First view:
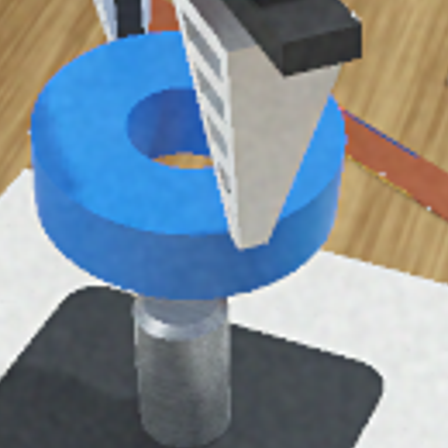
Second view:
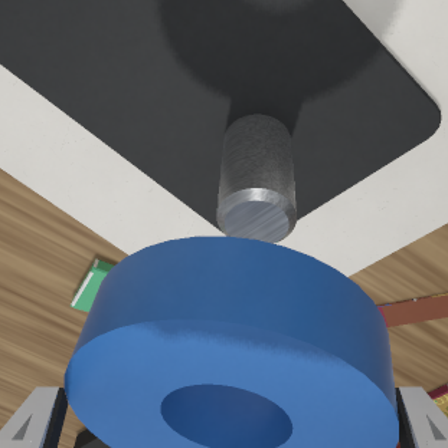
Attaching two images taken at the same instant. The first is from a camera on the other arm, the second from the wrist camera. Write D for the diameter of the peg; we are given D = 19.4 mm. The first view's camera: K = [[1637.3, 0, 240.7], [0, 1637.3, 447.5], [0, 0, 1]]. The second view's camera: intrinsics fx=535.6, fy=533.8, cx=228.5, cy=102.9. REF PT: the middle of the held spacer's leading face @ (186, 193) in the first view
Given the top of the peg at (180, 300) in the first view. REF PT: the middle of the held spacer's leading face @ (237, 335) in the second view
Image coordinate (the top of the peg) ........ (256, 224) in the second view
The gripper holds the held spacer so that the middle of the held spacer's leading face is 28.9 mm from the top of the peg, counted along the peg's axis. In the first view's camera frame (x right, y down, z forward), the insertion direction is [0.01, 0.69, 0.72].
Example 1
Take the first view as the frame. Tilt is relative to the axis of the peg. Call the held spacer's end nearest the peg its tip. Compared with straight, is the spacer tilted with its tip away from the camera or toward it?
It's tilted with its tip away from the camera.
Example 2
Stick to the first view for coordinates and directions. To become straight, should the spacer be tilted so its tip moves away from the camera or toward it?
It should be tilted so its tip moves toward the camera.
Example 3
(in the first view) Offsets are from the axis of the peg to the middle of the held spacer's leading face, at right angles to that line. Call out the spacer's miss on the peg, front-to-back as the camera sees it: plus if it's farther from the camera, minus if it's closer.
-3 mm
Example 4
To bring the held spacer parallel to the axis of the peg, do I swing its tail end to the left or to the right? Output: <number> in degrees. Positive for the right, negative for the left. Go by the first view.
-3
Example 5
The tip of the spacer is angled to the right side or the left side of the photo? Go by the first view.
It is angled to the left side.
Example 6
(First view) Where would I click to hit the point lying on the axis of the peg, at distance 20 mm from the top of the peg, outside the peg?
(176, 221)
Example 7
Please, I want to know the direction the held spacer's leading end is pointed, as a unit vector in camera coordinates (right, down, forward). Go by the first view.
[-0.05, 0.64, 0.77]
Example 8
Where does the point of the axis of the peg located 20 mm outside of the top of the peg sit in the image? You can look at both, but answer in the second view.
(255, 294)
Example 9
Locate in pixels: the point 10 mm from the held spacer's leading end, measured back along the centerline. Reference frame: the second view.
(230, 386)
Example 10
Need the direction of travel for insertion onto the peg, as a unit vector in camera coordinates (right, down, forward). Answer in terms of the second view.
[0.05, -0.54, 0.84]
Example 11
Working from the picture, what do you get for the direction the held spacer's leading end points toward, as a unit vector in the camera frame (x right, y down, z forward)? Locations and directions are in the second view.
[0.14, -0.56, 0.82]
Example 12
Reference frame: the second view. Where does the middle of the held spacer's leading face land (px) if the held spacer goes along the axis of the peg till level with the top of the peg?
(241, 226)
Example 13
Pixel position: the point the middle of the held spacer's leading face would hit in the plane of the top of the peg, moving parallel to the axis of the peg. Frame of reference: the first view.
(191, 309)
